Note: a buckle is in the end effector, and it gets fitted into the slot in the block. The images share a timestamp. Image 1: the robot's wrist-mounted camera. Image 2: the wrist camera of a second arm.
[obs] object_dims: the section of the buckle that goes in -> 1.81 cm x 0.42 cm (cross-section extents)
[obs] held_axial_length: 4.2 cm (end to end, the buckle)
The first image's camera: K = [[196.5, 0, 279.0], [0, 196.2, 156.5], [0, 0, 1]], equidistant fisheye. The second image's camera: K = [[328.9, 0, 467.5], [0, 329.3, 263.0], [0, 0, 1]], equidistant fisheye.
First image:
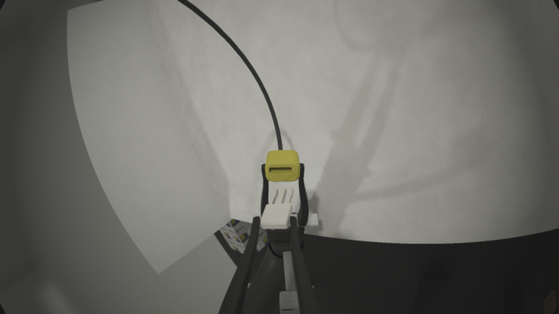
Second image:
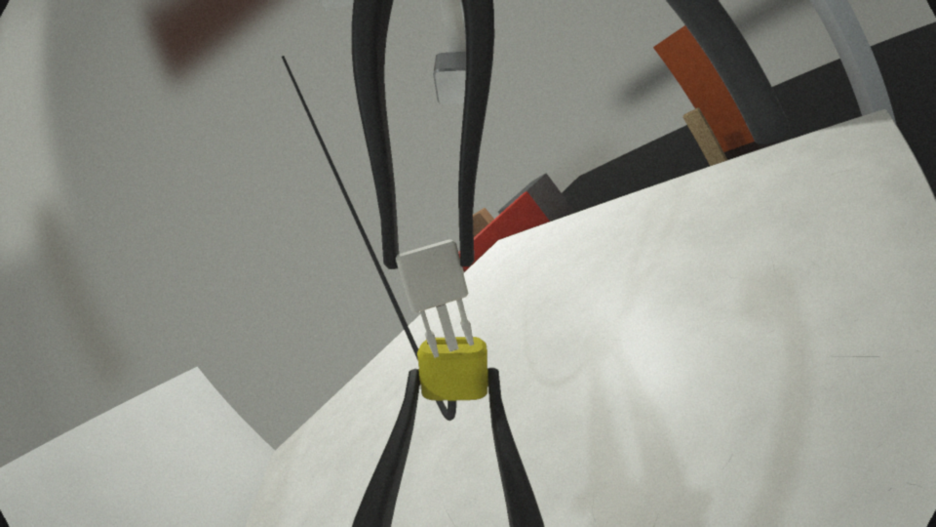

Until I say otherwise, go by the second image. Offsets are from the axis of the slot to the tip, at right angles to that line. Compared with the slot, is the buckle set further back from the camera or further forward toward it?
Further forward
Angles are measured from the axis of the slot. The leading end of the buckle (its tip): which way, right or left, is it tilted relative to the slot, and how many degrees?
Right, 11.6°
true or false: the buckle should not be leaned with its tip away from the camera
true
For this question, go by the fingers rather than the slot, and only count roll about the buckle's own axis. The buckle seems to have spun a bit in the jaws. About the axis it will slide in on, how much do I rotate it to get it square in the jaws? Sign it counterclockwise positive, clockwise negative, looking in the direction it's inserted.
-16.0°
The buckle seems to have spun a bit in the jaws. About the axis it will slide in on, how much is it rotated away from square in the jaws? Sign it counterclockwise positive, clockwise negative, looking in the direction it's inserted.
16.0°
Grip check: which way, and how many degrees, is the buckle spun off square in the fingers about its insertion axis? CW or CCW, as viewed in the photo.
CCW 16.0°
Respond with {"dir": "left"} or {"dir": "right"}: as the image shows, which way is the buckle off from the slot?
{"dir": "right"}
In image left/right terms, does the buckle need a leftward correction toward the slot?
Yes
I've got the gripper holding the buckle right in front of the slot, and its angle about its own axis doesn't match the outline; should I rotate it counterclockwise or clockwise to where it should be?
Rotate it 15.5° clockwise.
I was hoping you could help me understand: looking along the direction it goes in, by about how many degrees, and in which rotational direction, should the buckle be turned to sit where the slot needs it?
15.5° clockwise
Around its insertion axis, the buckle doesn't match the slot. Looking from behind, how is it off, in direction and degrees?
Counter-clockwise by 15.5°
